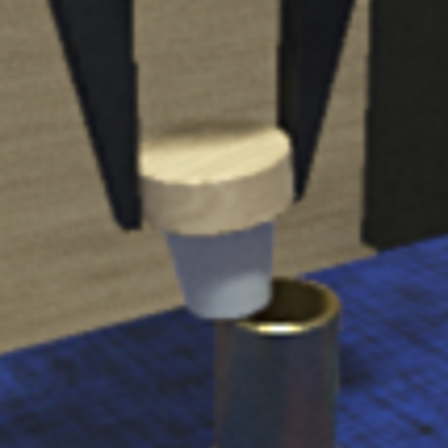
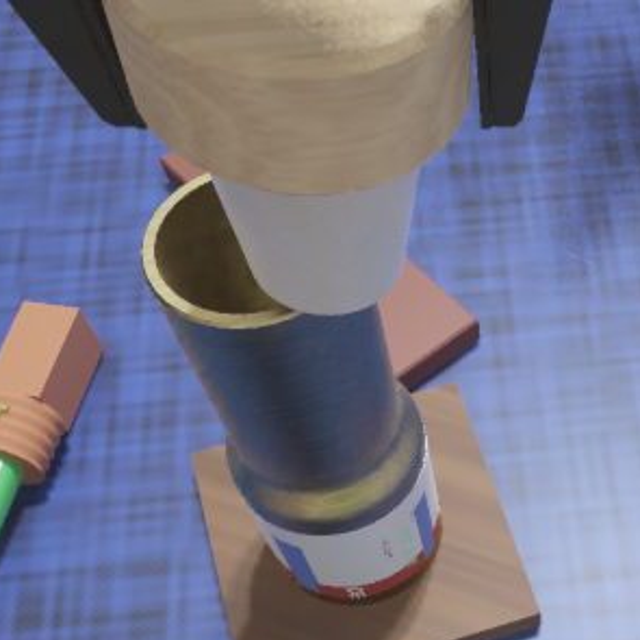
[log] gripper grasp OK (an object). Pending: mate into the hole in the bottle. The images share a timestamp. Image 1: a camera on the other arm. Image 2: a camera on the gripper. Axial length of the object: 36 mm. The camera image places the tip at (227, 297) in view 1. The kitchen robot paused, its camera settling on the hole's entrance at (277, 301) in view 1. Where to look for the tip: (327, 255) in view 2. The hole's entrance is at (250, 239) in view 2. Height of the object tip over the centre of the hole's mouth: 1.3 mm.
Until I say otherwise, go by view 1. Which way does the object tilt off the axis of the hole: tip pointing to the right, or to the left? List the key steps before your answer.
Tip at (227, 297)
30 mm back along its center line: (213, 173)
If it were straight, that would be at (227, 170)
The difference has a component of 14.3 px to the left
At about 4.71 px/mm, that's 14.3 / 4.71 = 3.0 mm
Its top leans asin(3.0 / 30) = 6° that way, so its tip points to the right
So: right

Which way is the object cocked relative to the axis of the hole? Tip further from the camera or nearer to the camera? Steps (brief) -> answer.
If it were straight, the object would be seen about 65° from end-on
It's seen about 62° from end-on
Its top leans 65 - 62 = 3° nearer to the camera, so its tip points further from the camera
So: further

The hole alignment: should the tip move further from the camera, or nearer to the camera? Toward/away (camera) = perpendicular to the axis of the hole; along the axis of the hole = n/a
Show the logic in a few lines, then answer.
View 1: tip at (227, 297), hole at (277, 301)
View 2: tip at (327, 255), hole at (250, 239)
Let g be the gap along the axis, d the offset away from view 1's camera, and s the offset to the right in view 1
s ≈ -11.1 mm
In view 1 it looks 0.6 mm out along the axis: 0.9 g + 0.43 d + 0.01 s = 0.6
In view 2 it looks -4.1 mm out along the axis: 0.75 g - 0.44 d + 0.5 s = -4.1
Solving: g = 1.3 mm, d = -1.1 mm
So: further
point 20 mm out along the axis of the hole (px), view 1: (279, 217)
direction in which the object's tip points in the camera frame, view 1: [0.11, 0.91, 0.41]
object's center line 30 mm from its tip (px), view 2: (296, 10)
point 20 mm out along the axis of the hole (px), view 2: (195, 92)
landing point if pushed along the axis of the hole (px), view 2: (329, 263)
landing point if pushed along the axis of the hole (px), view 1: (227, 303)
